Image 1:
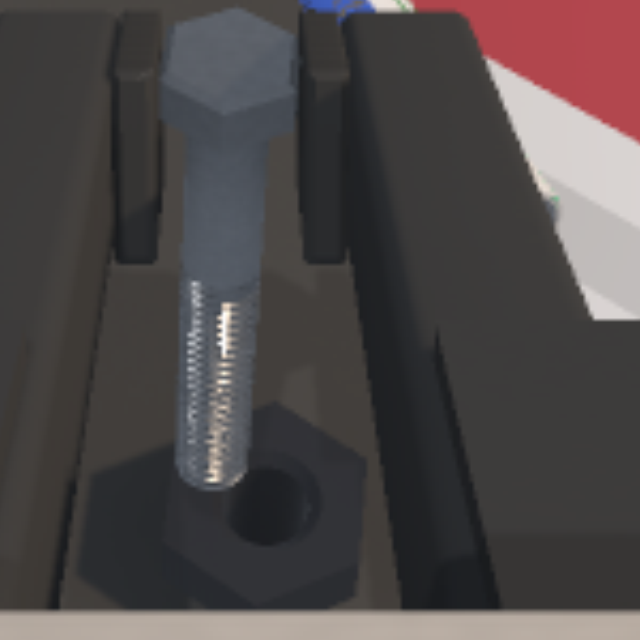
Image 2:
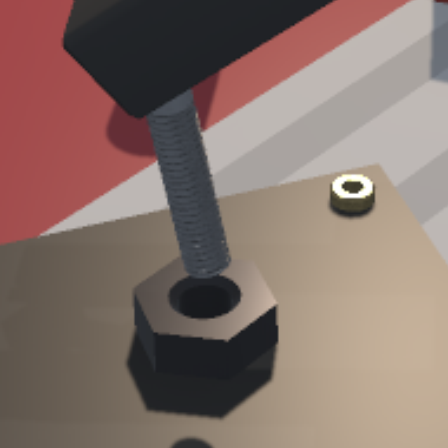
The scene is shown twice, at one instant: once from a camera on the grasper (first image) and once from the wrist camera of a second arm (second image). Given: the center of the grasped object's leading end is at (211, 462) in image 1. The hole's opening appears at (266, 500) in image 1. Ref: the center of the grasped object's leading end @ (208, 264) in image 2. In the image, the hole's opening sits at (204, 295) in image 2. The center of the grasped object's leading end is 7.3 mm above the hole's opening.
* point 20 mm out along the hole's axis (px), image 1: (277, 351)
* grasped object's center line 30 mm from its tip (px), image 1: (226, 144)
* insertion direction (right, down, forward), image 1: [-0.02, 0.64, 0.76]
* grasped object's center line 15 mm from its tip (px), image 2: (179, 144)
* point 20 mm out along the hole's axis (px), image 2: (198, 141)
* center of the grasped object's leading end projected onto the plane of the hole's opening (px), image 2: (210, 319)
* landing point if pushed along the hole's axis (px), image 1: (209, 513)
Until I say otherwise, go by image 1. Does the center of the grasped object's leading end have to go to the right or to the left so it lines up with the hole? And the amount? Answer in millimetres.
right, 3.9 mm
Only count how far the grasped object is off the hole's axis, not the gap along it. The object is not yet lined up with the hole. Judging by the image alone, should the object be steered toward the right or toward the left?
Toward the right
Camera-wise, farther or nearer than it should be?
Nearer
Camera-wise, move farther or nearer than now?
Farther
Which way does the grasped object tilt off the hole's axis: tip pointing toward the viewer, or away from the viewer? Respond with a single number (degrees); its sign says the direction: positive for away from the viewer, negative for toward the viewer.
-9
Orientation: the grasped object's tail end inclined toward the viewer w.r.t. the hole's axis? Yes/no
no
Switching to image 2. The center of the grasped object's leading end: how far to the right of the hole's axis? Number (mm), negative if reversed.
0.5
